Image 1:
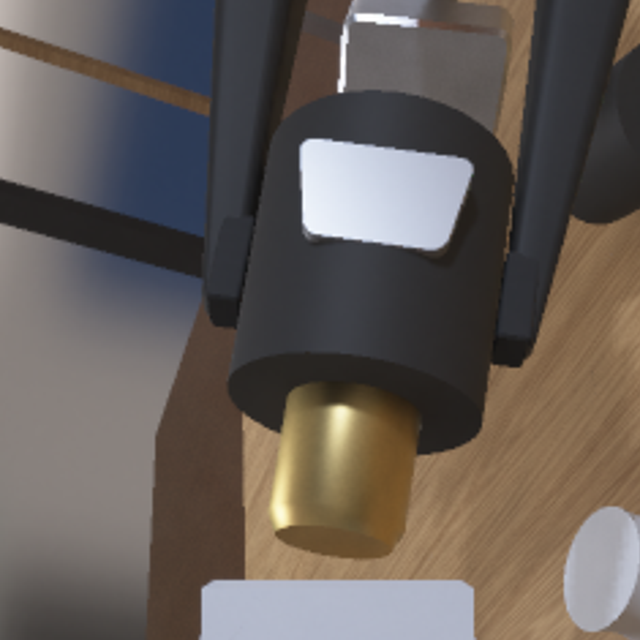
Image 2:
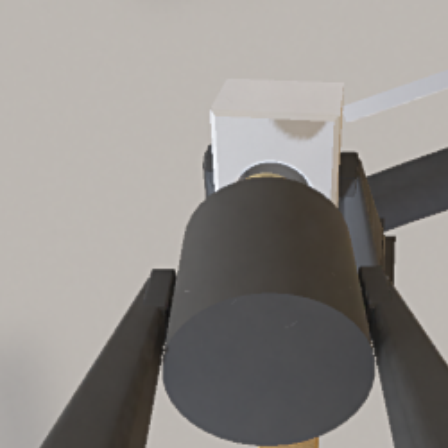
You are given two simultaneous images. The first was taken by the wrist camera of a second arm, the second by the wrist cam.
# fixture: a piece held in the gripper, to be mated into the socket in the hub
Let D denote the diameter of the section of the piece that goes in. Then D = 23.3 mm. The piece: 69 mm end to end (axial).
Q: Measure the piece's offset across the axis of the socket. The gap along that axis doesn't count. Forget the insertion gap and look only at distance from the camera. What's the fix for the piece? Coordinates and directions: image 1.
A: Move it toward the camera.

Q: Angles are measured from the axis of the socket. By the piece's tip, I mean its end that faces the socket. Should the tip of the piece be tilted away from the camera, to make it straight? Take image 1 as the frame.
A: No

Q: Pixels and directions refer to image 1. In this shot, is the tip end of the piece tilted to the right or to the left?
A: It's tilted to the left.

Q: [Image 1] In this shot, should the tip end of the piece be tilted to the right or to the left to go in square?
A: It should be tilted to the right.

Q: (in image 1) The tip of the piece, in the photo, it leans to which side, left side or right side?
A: left
